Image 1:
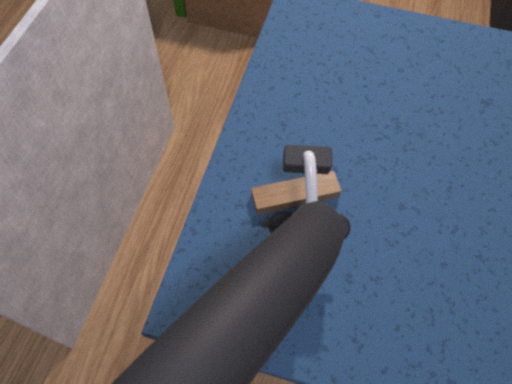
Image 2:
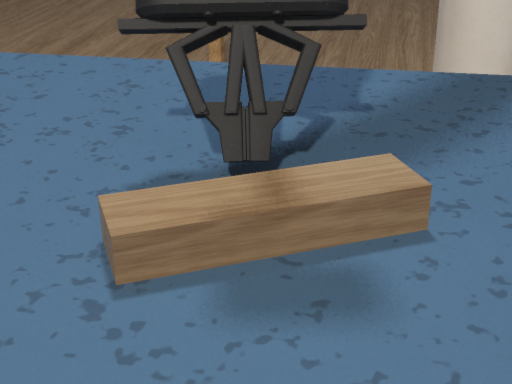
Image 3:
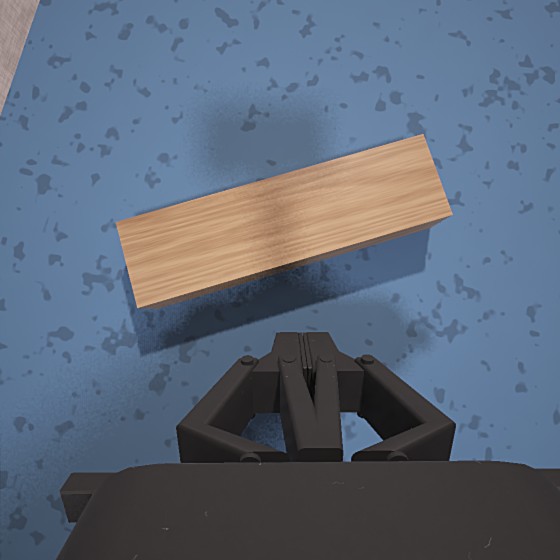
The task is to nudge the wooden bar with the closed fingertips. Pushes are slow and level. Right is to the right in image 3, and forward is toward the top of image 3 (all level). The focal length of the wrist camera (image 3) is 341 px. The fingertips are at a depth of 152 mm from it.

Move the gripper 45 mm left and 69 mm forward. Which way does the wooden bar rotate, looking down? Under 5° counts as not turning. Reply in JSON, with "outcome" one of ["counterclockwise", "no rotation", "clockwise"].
{"outcome": "clockwise"}

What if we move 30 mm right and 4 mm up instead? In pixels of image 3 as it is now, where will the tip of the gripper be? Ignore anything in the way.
[372, 351]

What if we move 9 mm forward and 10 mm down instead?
[300, 328]

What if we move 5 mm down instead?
[301, 349]
